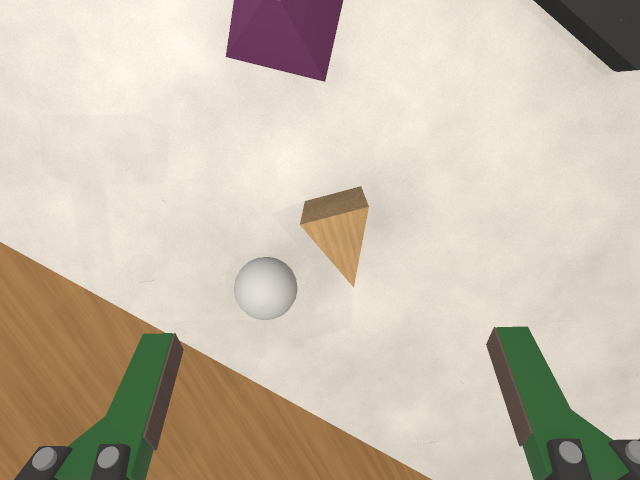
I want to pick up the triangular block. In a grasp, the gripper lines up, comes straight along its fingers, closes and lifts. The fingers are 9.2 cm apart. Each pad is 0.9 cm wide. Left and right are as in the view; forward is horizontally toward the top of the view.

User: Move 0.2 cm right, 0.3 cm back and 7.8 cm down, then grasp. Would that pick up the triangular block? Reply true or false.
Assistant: true
